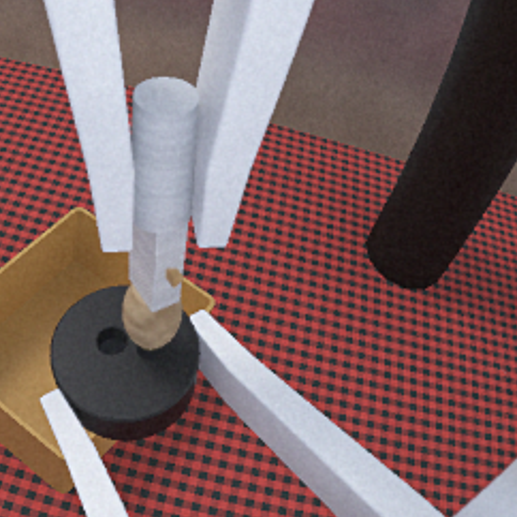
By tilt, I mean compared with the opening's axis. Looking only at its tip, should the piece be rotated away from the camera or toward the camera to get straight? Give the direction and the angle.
Away from the camera, 10°
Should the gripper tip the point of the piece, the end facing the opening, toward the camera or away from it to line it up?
Away from it
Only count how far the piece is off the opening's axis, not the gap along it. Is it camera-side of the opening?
Yes.
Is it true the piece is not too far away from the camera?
Yes
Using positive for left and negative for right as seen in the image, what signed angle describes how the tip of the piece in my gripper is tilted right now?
3°
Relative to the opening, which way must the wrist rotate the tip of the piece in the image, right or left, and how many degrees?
Right, 3 degrees
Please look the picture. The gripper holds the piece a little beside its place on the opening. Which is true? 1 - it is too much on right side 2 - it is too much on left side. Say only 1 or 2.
1
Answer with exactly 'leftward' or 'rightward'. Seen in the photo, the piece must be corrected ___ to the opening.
leftward
